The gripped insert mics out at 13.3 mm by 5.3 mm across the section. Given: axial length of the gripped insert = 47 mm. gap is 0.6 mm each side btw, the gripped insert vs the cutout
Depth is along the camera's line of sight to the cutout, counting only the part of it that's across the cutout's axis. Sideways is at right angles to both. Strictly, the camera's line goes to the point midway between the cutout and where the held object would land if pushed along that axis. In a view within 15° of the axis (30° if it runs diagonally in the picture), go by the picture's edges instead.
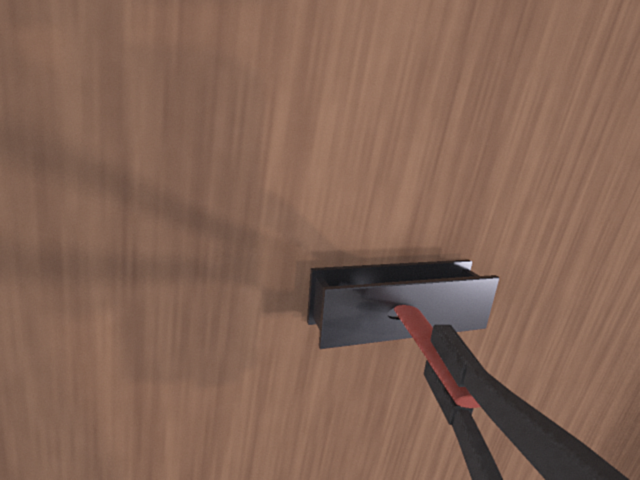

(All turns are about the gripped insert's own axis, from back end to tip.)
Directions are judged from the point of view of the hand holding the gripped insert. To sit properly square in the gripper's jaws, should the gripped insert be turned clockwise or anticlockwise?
Anticlockwise
